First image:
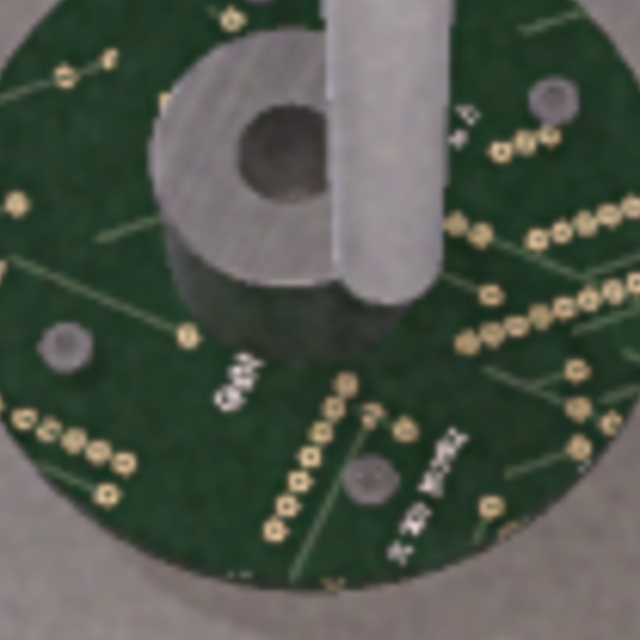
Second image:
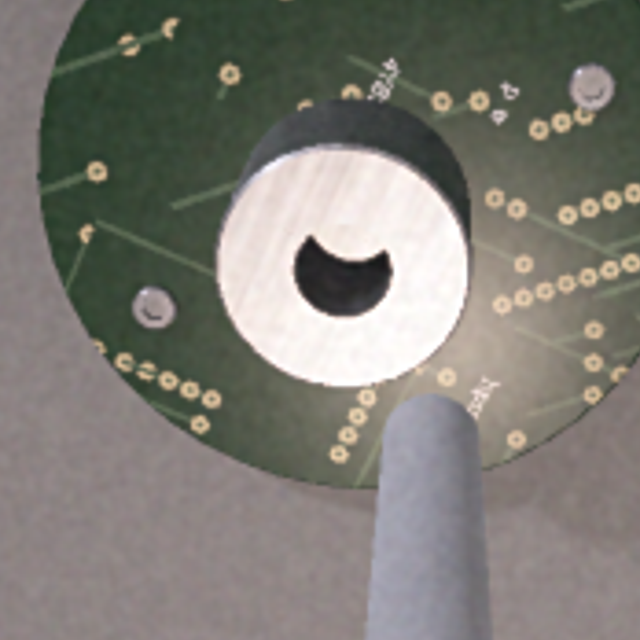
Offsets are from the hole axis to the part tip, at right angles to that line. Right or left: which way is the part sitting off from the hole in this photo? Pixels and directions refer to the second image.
right

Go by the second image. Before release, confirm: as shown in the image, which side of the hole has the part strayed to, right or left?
Right

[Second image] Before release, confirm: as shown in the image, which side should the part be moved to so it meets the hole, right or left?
Left

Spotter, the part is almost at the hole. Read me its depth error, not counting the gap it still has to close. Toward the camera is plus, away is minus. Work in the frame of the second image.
-11.3 mm

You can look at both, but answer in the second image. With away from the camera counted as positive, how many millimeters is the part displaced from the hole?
11.3 mm

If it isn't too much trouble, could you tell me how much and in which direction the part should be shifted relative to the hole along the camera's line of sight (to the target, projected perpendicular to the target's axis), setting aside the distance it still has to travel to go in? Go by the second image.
11.3 mm toward the camera

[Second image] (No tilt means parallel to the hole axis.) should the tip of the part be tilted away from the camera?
no
